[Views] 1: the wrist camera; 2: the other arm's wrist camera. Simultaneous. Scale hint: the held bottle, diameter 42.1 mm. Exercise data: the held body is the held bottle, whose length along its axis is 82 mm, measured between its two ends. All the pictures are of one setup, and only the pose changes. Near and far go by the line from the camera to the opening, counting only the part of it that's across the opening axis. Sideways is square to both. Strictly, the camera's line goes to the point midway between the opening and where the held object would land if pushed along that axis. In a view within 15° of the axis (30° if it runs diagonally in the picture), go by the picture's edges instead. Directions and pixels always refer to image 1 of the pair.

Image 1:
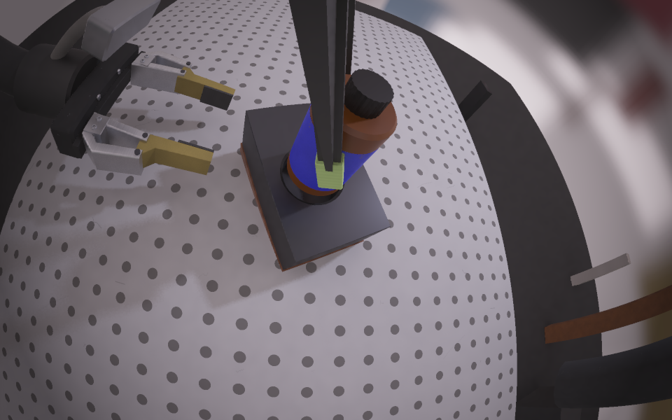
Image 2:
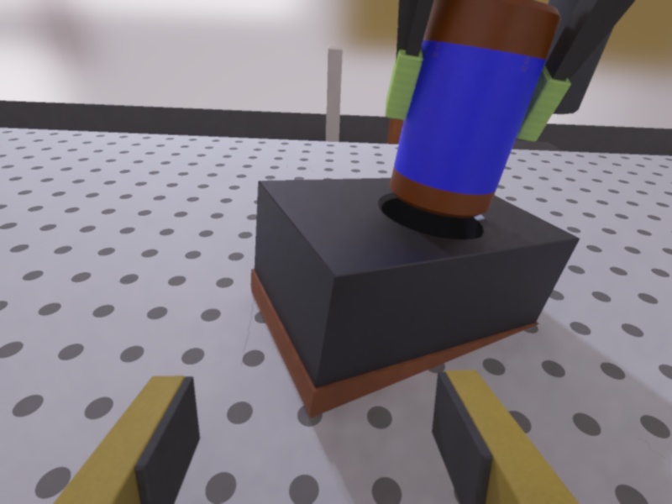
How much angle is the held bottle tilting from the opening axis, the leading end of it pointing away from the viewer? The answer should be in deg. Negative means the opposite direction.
0.2
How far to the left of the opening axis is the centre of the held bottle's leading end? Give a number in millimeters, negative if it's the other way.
0

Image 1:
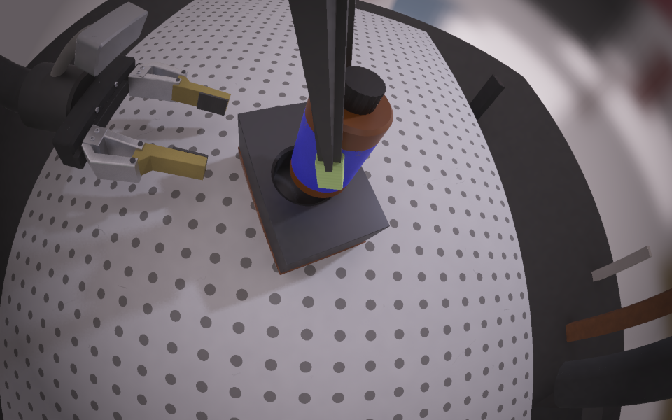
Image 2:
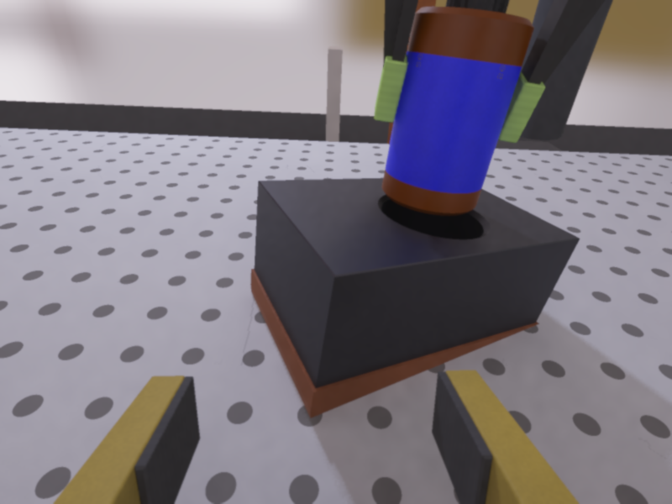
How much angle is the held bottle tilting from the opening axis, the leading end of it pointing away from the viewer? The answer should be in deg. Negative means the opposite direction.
-1.4
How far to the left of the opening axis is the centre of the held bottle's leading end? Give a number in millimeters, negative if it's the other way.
-8
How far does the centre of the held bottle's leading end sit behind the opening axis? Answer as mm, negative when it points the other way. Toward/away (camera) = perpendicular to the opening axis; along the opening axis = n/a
4
